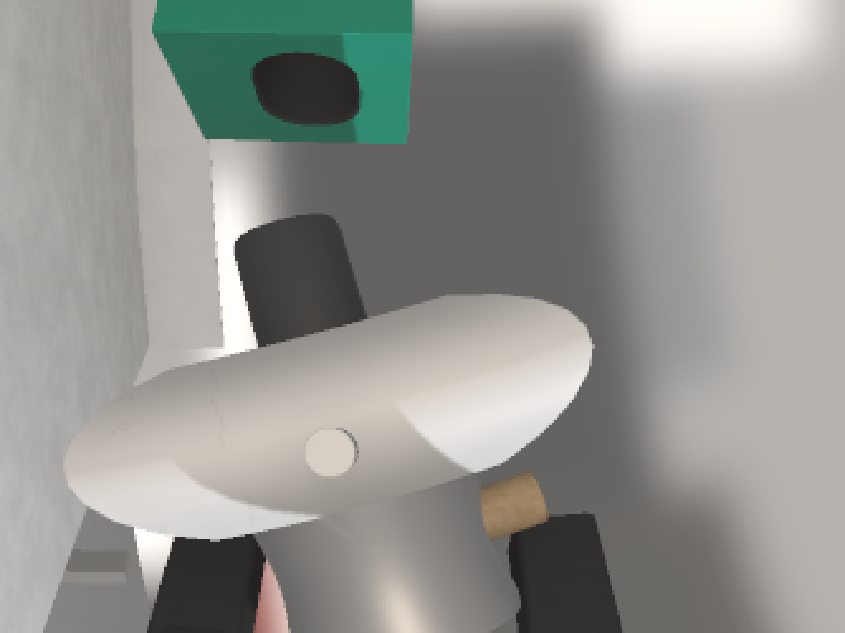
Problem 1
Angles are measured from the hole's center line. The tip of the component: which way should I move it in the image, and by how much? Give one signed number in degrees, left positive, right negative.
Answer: -18.1°

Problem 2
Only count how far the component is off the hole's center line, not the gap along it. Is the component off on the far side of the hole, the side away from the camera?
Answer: No

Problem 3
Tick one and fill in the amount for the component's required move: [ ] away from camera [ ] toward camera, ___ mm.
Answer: Away from camera, 1.3 mm

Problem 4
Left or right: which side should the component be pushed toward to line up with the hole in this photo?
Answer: right

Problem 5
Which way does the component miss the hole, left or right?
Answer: left

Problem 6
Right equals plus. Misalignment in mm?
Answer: -0.9 mm
